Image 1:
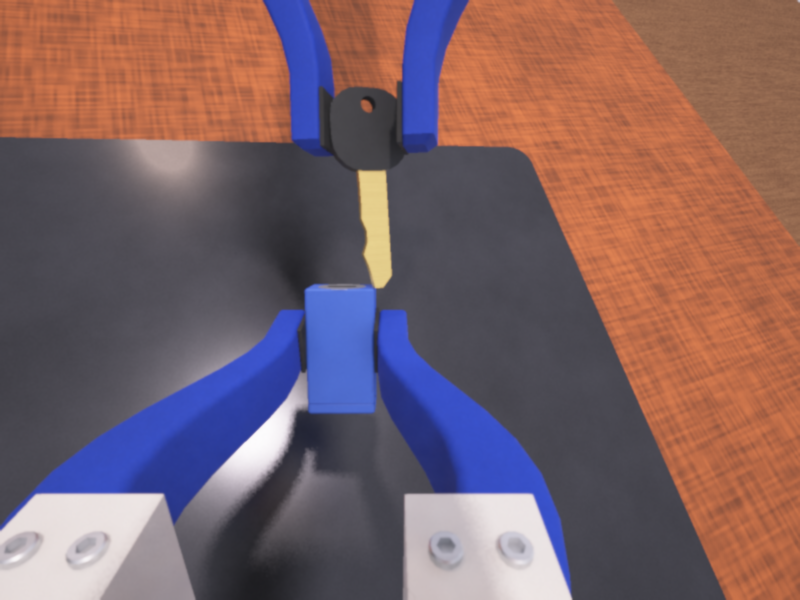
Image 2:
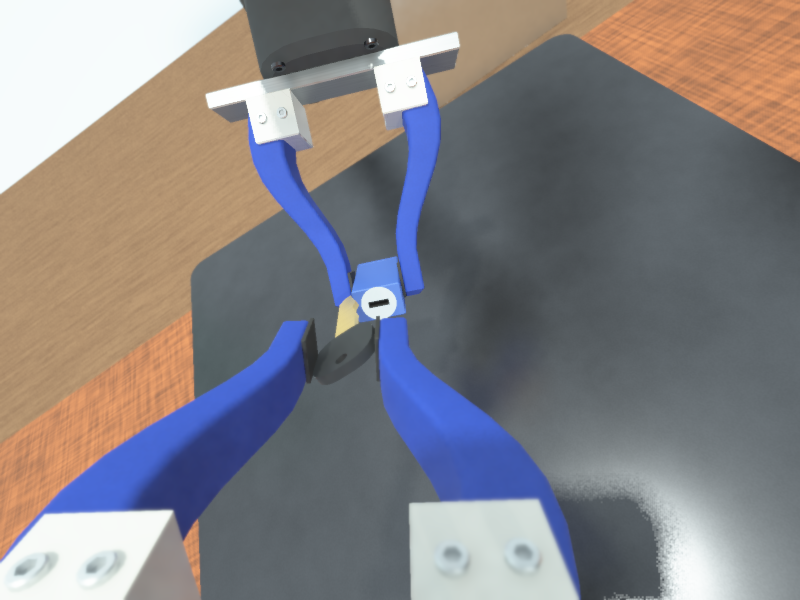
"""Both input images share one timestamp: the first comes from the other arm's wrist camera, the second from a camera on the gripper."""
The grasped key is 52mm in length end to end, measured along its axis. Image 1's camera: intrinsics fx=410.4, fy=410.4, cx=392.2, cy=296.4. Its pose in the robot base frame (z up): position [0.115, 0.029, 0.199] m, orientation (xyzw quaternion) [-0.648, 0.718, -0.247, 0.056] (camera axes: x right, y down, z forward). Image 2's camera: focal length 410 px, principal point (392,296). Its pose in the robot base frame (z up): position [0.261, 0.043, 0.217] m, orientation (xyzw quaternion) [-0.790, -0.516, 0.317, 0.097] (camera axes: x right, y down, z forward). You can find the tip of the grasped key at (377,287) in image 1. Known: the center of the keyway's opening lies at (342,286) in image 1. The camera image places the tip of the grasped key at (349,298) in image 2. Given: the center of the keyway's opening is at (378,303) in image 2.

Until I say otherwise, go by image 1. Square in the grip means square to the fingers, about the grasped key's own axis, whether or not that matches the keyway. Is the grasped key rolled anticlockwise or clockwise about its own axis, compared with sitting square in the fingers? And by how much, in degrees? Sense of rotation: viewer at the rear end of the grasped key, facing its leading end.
31.7 degrees anticlockwise
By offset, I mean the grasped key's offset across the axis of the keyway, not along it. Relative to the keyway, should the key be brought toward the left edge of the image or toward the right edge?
It should be brought toward the left edge.
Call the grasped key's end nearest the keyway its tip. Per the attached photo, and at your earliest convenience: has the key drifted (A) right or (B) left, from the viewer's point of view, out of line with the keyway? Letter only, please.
A
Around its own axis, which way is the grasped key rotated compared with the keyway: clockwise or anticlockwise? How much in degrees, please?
21.3 degrees anticlockwise
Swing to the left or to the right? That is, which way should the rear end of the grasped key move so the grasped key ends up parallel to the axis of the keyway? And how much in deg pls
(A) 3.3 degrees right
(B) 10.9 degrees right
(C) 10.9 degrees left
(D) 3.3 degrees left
A
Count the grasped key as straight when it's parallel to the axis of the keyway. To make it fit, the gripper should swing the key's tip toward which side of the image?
Left
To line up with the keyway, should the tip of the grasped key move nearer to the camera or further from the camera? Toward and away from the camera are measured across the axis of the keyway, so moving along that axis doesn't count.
Further
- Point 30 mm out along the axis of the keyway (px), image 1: (340,178)
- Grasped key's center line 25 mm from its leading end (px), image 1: (372,194)
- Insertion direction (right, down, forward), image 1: [0.00, 0.99, 0.13]
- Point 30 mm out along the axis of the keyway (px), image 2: (376,340)
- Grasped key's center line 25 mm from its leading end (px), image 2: (347,327)
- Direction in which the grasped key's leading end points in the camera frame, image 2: [-0.07, -0.37, 0.93]
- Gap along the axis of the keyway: 0.2 mm
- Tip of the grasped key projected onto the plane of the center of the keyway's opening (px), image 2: (349,298)
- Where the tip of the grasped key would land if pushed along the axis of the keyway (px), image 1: (377,288)
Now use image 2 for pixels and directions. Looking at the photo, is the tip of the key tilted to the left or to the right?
To the left.
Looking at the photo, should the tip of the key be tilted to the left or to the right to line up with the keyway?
To the right.
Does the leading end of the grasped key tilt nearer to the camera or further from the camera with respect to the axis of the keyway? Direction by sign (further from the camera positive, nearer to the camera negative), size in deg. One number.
+1.1
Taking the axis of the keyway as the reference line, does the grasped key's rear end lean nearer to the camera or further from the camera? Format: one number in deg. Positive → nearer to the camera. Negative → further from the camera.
+1.1
